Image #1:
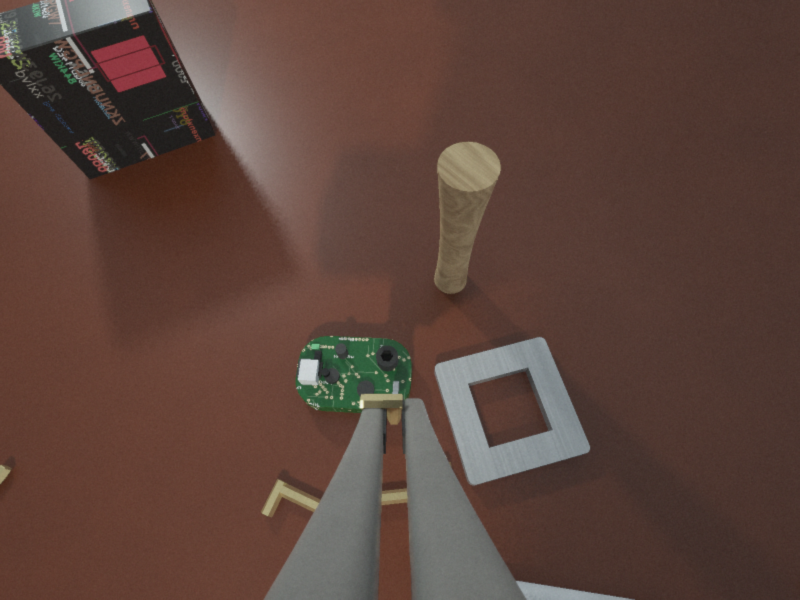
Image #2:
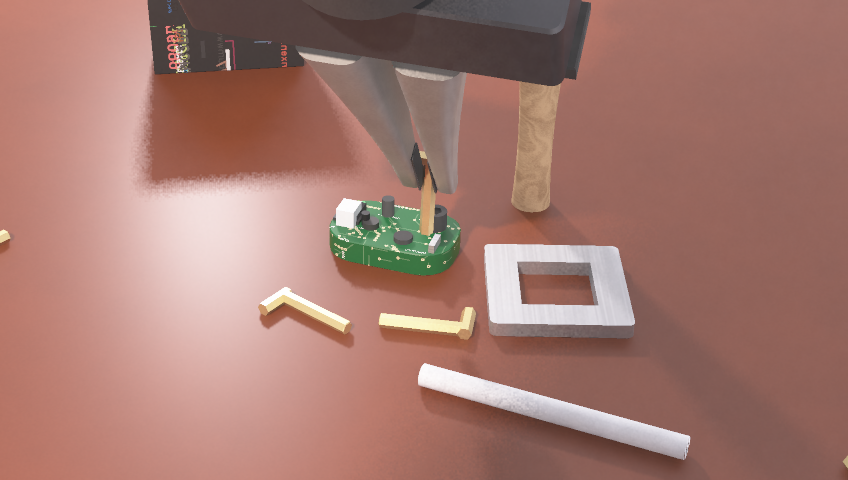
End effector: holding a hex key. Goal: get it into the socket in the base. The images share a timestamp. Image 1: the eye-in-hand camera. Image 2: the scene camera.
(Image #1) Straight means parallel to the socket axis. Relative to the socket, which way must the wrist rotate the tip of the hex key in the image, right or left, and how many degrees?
Right, 2 degrees

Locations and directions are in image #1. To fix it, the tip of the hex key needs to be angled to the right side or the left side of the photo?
It needs to be angled to the right side.

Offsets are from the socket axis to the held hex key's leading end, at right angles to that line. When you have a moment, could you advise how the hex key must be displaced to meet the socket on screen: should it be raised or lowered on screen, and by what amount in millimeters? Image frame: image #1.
Raised, 27.5 mm

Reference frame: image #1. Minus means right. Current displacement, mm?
-3.3 mm
